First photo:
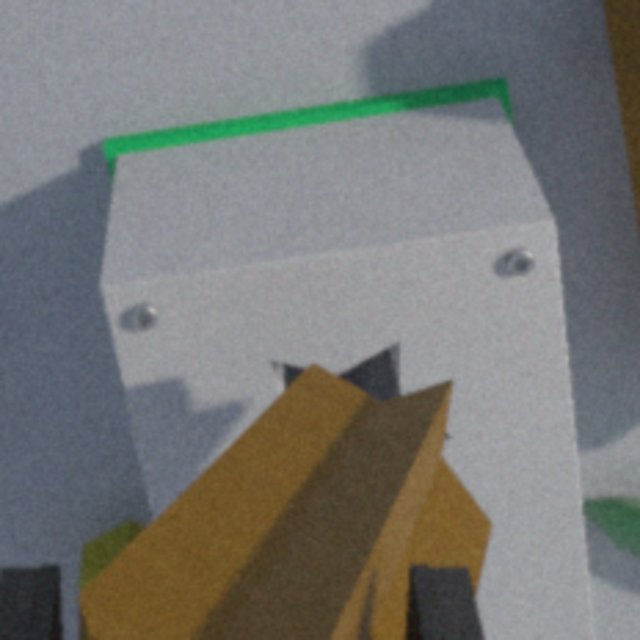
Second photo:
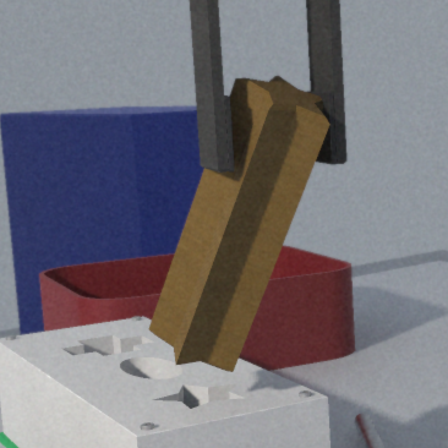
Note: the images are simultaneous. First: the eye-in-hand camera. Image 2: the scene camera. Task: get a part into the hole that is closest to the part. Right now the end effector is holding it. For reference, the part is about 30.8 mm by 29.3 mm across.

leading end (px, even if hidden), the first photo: [379, 466]
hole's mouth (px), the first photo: [346, 424]
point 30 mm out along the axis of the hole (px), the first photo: [367, 575]
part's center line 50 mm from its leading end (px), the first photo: [304, 599]
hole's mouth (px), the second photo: [202, 394]
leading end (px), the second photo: [195, 347]
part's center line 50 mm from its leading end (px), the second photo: [244, 216]
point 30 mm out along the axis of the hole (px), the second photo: [195, 306]
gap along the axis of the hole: 18.1 mm
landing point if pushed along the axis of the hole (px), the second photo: [199, 401]
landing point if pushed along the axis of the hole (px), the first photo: [365, 383]
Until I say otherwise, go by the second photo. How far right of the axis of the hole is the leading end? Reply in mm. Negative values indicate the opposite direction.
-0.9
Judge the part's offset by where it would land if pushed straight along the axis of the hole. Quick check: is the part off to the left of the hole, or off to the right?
It's off to the left.
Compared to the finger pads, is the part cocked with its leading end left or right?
left
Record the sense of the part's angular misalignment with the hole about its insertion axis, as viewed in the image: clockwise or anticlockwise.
clockwise
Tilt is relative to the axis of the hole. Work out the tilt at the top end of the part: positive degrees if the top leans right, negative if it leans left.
+20.4°
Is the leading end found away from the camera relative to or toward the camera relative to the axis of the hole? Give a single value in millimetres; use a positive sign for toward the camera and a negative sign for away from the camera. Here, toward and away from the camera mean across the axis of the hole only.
7.7
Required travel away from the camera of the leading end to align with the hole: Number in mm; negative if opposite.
7.7
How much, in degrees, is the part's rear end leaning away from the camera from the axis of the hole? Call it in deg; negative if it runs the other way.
-20.7
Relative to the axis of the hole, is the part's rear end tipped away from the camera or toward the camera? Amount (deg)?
toward, 20.7 degrees
